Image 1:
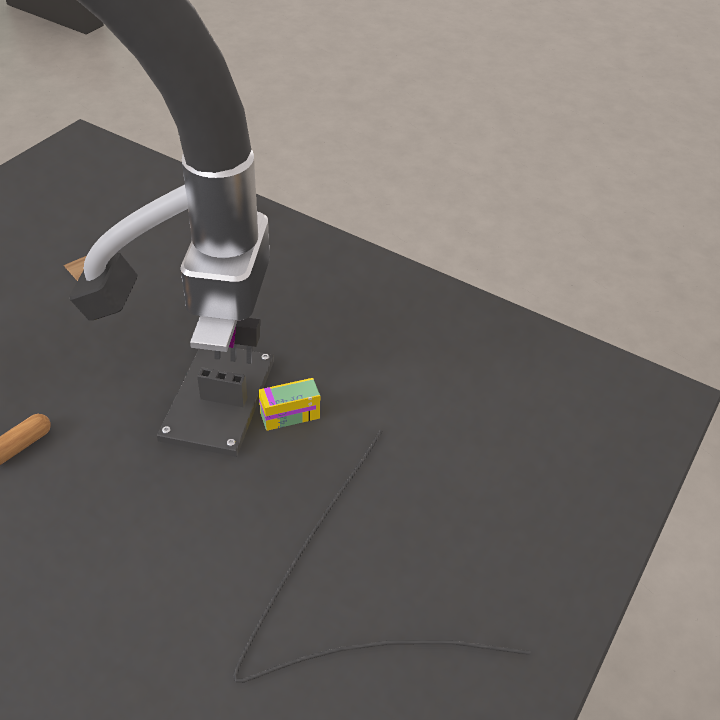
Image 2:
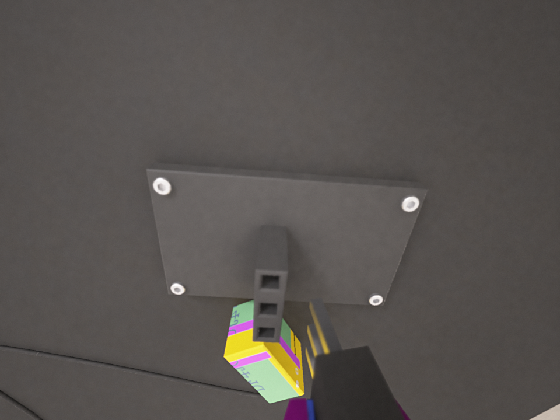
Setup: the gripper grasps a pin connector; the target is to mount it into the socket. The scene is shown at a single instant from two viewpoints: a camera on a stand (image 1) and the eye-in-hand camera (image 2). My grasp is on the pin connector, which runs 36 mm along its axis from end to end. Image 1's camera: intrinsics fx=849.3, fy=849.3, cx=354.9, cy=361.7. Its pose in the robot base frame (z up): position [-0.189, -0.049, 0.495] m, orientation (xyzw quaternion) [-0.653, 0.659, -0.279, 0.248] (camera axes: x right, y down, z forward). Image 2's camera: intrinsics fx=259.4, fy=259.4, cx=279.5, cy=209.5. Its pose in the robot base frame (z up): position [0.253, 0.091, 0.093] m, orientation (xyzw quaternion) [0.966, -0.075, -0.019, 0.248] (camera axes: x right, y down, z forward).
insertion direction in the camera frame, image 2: [0.00, -0.48, 0.88]
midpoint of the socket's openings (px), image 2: [268, 310]
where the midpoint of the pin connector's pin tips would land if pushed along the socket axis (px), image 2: [312, 322]
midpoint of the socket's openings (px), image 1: [221, 375]
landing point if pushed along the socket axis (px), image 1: [233, 362]
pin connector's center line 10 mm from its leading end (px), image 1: [233, 349]

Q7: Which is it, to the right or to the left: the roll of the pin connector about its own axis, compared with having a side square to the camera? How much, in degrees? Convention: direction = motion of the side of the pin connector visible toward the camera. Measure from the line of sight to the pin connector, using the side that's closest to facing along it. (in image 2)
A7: 15.2 degrees right

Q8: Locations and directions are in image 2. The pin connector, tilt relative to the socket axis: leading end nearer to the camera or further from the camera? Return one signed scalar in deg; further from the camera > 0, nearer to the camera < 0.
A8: -1.6
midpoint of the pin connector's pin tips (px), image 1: [233, 360]

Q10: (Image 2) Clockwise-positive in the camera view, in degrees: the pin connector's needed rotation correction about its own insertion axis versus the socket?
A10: 4.4°

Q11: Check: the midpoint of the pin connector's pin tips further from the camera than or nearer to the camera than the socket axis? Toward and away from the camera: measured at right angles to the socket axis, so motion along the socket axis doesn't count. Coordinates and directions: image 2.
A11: further
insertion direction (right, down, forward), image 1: [-0.04, 0.69, 0.72]
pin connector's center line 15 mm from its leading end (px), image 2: [328, 373]
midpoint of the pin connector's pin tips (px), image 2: [312, 327]

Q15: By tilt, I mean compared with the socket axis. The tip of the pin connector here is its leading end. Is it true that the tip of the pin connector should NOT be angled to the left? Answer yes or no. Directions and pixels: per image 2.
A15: yes
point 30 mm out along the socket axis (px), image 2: [263, 418]
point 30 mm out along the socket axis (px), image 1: [218, 346]
